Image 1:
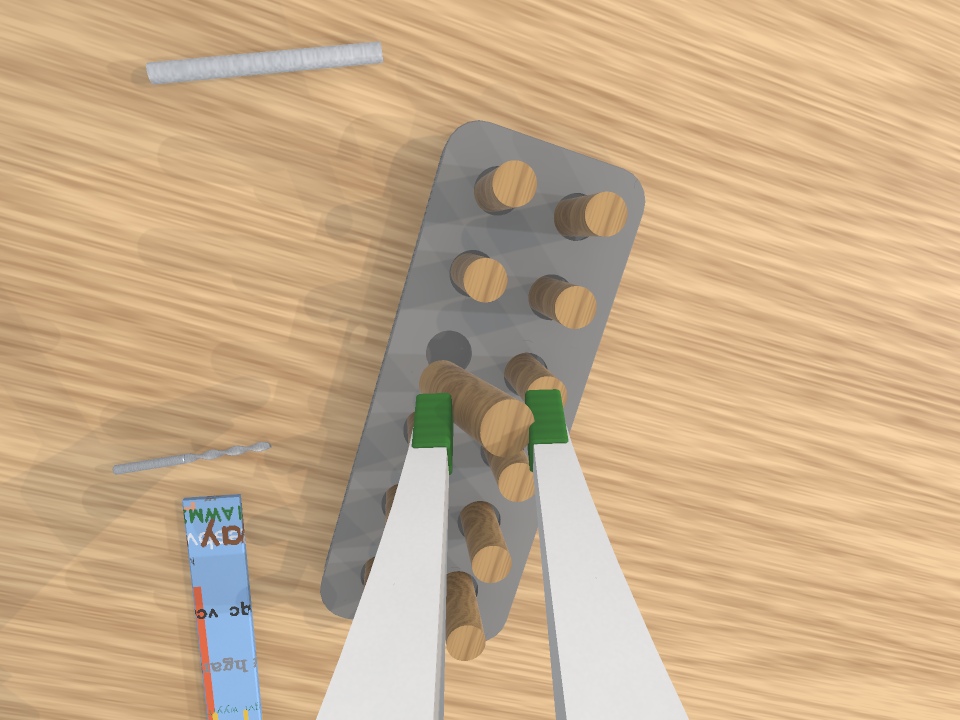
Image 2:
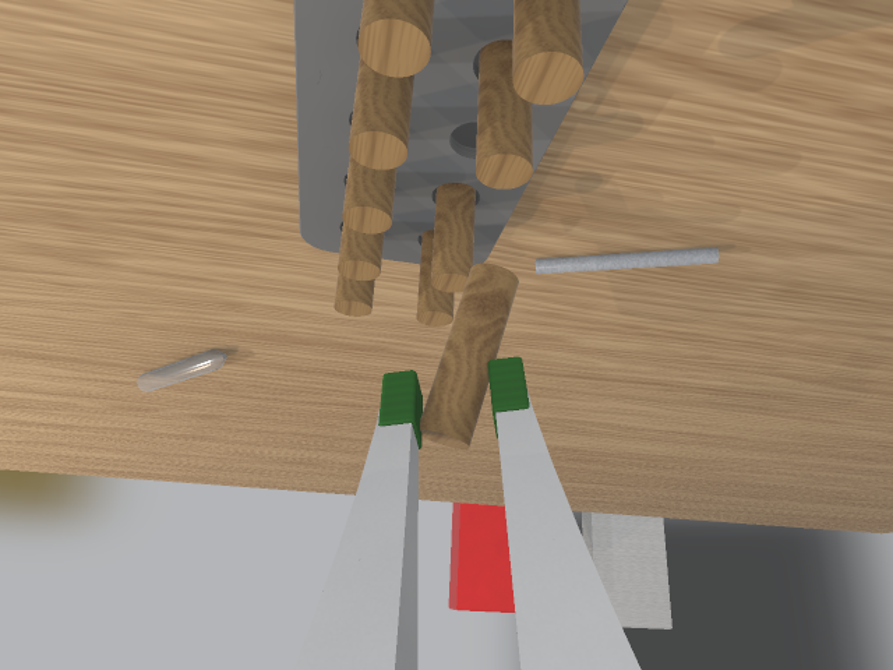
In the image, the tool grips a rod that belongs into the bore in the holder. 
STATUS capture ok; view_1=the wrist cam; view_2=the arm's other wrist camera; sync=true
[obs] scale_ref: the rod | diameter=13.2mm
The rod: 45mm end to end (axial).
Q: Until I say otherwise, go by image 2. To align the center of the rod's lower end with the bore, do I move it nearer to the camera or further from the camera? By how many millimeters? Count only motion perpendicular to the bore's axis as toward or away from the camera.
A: 0.5 mm further
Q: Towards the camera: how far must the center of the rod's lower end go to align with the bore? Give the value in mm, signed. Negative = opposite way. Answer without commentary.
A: -0.5
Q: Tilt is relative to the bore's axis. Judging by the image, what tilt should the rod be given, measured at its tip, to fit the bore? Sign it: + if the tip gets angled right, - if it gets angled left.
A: -15°
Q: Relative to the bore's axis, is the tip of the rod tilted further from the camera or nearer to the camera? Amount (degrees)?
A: 0 degrees
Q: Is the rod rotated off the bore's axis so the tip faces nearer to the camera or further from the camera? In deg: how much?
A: 0 degrees
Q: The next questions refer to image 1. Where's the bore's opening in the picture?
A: (449,353)
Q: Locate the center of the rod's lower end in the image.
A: (441,382)
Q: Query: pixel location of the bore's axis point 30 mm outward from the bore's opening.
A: (456,371)
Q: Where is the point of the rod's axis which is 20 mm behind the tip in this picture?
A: (466,400)
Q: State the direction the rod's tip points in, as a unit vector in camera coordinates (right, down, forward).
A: [-0.38, -0.19, 0.91]
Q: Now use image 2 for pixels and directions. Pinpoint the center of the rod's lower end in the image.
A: (494,276)
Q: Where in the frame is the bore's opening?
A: (477,141)
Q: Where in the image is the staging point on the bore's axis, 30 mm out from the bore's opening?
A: (474,229)
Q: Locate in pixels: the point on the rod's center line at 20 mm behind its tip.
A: (473,344)
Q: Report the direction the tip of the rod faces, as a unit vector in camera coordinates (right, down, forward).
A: [0.30, -0.89, 0.35]
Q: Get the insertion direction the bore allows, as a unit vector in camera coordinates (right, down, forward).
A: [0.05, -0.92, 0.38]
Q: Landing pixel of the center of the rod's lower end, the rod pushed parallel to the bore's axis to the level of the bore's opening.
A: (497,140)
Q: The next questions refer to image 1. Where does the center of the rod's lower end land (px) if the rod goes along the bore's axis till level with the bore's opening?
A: (432,354)
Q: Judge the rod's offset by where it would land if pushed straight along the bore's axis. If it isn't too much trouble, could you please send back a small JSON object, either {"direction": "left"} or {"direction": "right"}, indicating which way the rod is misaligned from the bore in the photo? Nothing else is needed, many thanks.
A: {"direction": "left"}
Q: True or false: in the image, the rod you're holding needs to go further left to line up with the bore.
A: False
